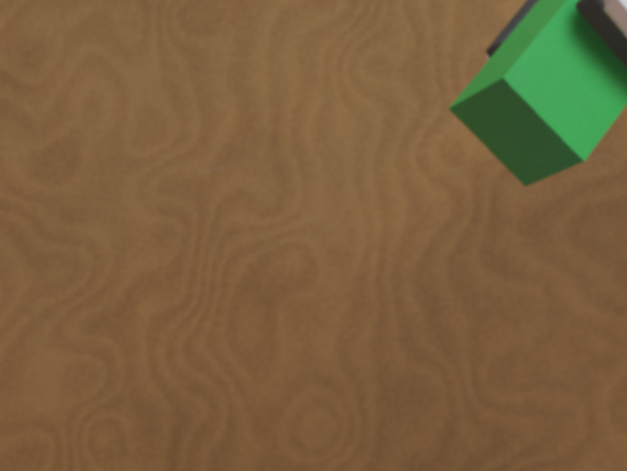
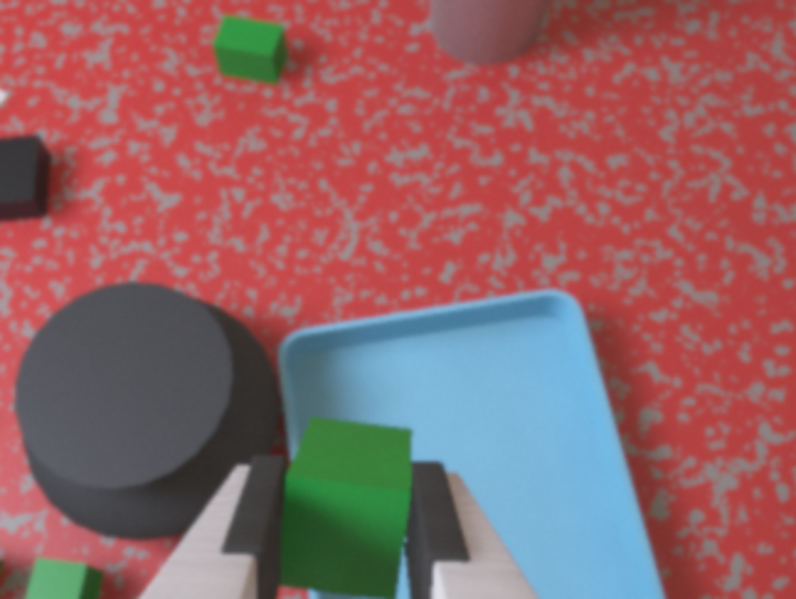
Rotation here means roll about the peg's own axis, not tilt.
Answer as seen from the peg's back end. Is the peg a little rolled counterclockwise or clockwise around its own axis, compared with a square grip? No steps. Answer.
Clockwise
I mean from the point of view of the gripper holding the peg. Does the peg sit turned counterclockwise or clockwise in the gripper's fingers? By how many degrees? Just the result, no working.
Clockwise, 4°
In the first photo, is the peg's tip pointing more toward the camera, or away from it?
Toward
